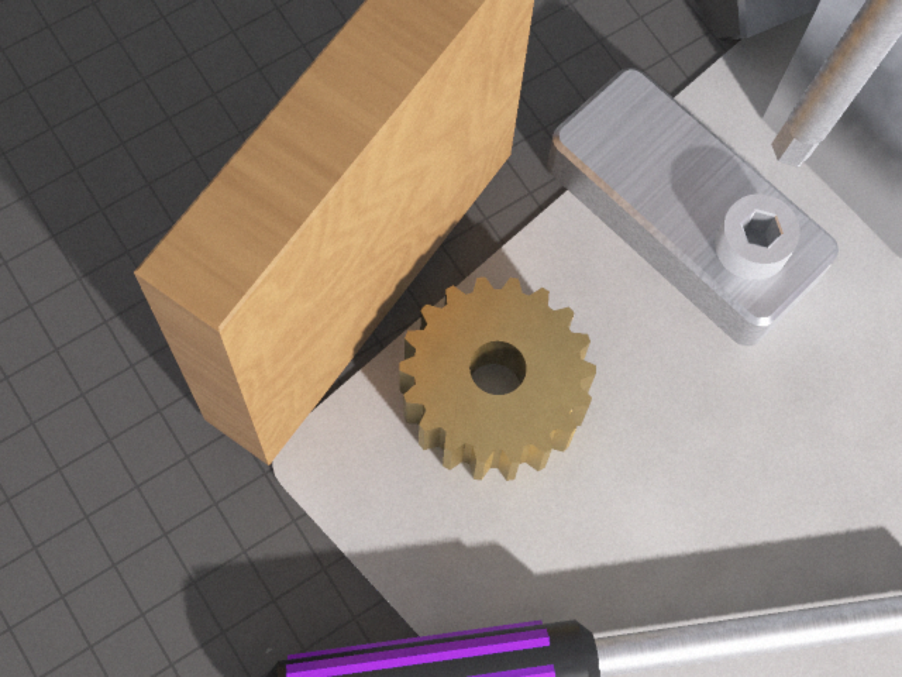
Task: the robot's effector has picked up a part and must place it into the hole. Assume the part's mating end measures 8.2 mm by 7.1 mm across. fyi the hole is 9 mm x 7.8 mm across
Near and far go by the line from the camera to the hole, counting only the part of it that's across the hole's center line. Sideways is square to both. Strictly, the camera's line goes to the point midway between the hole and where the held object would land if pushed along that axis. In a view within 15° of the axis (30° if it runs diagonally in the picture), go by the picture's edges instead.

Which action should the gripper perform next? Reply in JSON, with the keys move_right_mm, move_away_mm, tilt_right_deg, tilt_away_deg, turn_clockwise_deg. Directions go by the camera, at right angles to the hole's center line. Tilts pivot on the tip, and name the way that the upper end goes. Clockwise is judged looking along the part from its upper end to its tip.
{"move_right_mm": 3.0, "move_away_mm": -0.7, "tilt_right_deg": -3, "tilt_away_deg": -5, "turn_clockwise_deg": 0}
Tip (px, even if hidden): (789, 151)
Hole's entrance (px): (762, 228)
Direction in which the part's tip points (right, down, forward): [-0.13, 0.37, 0.92]

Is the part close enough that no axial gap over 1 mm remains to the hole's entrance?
No
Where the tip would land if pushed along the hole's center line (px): (751, 219)
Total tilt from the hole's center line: 6°
